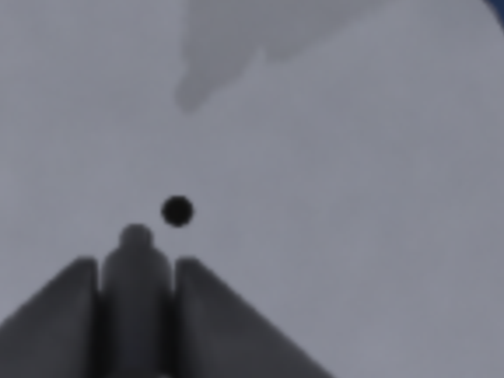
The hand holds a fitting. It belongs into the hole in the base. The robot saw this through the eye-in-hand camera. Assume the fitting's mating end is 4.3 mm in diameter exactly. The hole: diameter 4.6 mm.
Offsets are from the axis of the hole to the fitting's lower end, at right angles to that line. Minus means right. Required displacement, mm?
-5.4 mm
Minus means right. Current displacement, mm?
5.4 mm
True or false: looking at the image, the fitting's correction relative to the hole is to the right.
True
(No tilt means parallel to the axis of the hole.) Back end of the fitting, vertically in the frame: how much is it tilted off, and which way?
16.2°, down
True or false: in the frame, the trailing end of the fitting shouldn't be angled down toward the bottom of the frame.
True
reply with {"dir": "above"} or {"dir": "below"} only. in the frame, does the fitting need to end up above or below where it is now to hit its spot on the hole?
{"dir": "above"}
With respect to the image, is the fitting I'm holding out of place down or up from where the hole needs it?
down
